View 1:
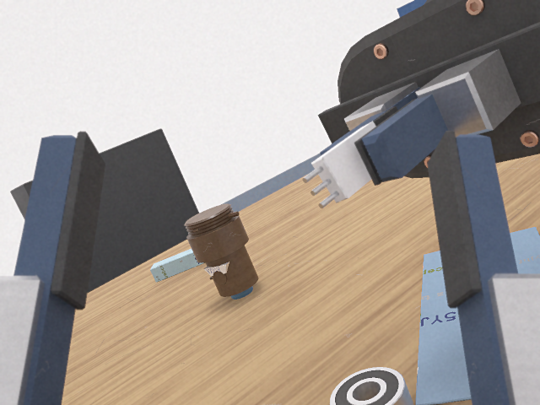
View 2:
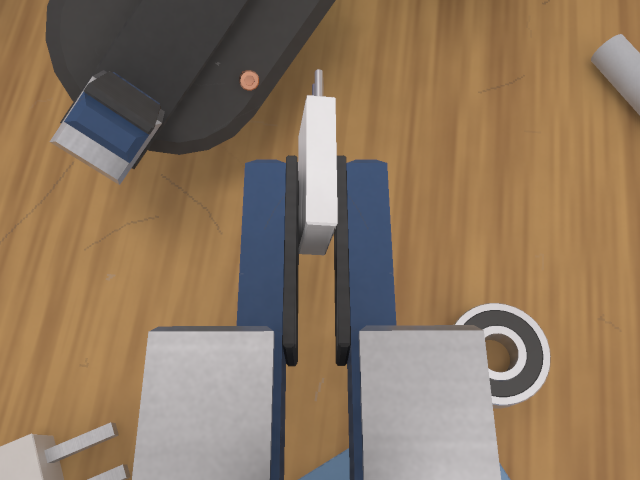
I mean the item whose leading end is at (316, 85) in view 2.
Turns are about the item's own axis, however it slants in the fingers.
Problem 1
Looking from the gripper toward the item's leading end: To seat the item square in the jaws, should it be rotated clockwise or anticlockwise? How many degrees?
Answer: anticlockwise, 8°
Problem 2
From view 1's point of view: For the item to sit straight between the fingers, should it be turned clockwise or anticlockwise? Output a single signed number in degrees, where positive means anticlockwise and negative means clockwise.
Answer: -8
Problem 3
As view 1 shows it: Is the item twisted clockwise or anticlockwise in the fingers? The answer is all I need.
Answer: anticlockwise
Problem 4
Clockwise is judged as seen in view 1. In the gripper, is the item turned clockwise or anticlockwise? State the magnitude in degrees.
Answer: anticlockwise, 8°
